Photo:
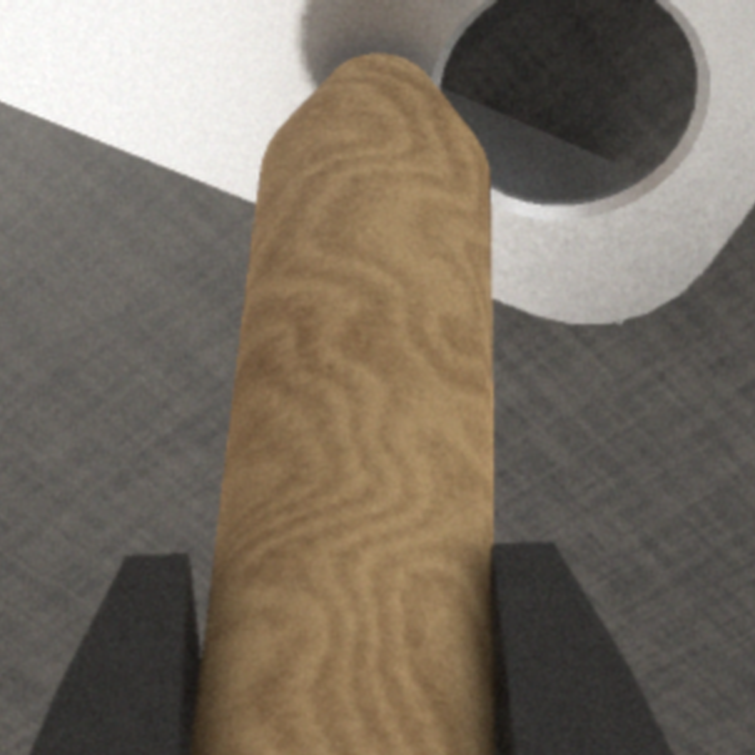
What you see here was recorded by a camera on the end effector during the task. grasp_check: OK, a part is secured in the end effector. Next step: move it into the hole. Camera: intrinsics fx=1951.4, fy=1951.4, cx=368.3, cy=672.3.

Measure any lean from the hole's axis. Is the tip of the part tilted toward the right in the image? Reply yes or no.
yes
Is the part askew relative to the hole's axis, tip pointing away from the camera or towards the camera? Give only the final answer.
towards
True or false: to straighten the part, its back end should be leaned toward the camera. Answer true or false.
true
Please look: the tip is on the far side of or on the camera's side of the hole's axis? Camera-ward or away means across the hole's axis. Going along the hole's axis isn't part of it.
camera's side
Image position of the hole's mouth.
(568, 102)
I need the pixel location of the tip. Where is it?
(379, 107)
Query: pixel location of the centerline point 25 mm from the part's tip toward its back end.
(369, 276)
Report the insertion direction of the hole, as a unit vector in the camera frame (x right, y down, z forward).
[0.00, -0.74, 0.67]
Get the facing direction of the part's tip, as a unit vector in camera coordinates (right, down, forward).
[0.04, -0.77, 0.64]
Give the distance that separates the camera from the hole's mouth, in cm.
19.3 cm
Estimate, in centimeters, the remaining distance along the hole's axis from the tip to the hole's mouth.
0.16 cm
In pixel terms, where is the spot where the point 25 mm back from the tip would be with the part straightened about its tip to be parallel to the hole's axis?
(381, 268)
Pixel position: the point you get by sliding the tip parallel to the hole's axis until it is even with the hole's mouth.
(379, 97)
